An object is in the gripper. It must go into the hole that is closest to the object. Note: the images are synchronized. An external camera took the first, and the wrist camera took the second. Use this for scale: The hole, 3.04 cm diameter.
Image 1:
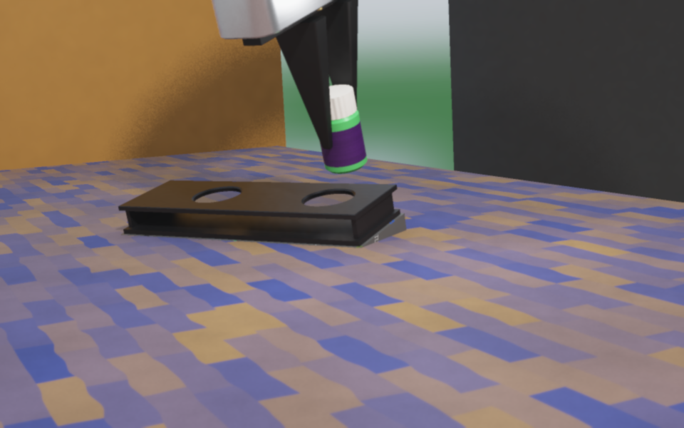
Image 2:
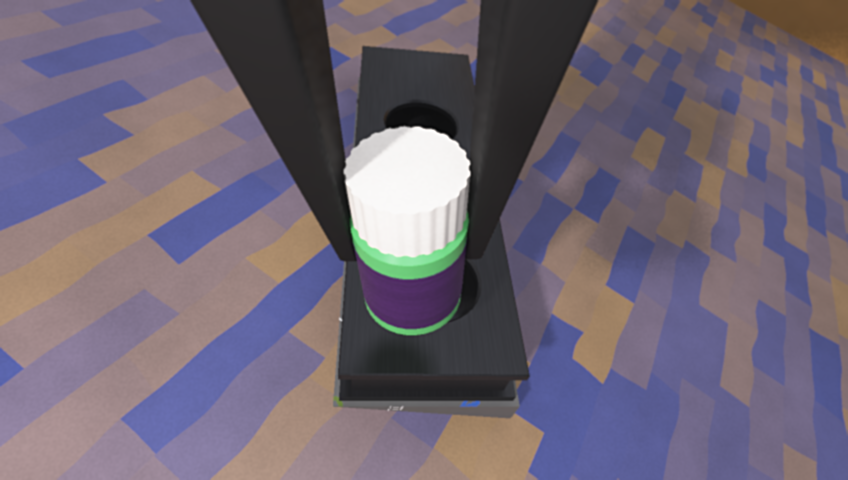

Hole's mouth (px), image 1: [328, 197]
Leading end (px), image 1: [346, 166]
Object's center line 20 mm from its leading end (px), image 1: [340, 133]
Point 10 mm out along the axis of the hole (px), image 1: [325, 180]
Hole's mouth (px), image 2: [431, 279]
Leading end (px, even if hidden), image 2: [412, 295]
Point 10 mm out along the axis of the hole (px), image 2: [435, 260]
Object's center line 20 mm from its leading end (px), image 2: [410, 247]
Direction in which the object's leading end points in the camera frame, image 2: [0.01, 0.62, 0.79]
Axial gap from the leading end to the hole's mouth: 21.6 mm
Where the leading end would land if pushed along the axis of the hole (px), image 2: [405, 336]
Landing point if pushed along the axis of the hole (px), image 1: [351, 203]

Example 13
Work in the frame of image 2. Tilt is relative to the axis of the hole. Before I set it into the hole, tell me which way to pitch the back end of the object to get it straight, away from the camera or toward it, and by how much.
Away from the camera by 2°

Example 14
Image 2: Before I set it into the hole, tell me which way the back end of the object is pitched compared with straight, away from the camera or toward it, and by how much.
Toward the camera by 2°

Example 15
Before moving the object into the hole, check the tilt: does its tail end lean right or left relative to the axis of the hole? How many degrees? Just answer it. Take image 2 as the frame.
7° left

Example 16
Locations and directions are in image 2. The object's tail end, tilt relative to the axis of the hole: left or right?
Left

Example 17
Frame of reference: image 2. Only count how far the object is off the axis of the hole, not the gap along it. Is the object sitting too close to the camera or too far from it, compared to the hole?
Too close

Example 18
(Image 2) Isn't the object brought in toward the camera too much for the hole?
Yes

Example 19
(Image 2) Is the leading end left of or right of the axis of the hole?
Left

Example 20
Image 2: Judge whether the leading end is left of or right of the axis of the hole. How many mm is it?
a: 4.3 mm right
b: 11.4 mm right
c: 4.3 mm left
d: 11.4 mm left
c

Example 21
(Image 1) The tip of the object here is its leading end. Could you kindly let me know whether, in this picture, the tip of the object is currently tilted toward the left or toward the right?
The tip is tilted toward the right.

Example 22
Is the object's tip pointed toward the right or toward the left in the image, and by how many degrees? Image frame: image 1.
Toward the right, 3°
